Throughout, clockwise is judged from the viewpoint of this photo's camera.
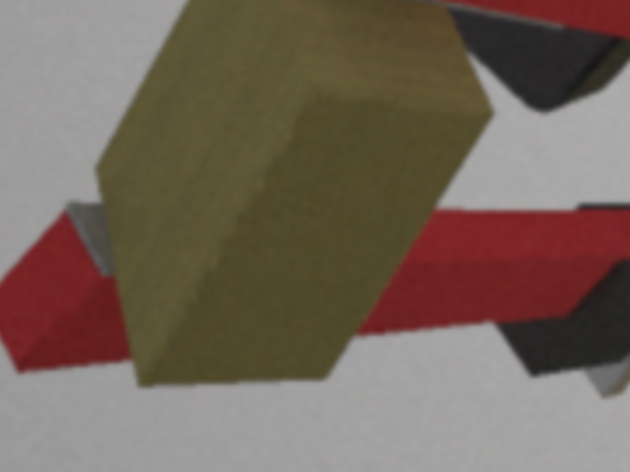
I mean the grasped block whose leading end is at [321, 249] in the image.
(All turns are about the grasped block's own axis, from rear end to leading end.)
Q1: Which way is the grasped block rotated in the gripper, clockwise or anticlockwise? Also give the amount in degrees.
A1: anticlockwise, 12°
